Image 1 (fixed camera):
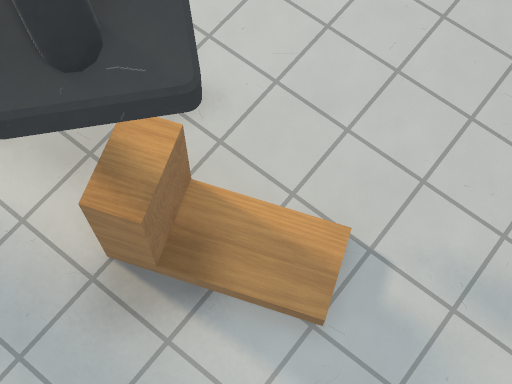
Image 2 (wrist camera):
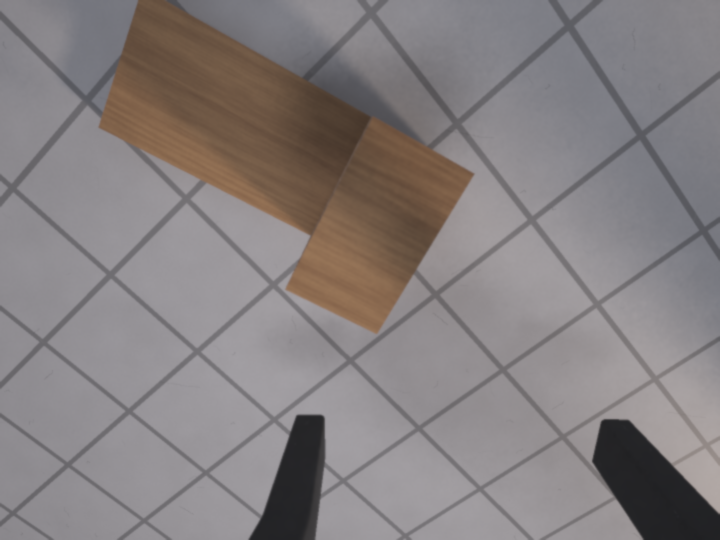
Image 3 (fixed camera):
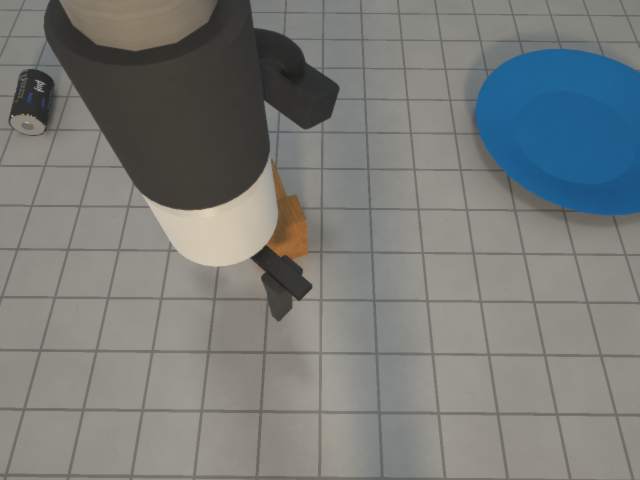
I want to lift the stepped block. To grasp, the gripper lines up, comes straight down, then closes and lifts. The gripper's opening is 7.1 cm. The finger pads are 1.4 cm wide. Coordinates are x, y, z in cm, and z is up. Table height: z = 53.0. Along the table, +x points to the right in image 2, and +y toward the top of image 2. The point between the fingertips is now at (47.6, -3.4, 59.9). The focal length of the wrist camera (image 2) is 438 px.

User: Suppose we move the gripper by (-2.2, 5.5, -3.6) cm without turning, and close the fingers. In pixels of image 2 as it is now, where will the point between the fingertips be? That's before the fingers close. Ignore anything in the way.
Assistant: (375, 205)

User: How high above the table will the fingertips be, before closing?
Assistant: 3.3 cm

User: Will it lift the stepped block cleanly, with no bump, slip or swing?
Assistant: Yes

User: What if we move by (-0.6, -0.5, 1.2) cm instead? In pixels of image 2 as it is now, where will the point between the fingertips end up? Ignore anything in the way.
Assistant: (445, 491)

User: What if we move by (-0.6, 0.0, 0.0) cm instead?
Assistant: (438, 439)
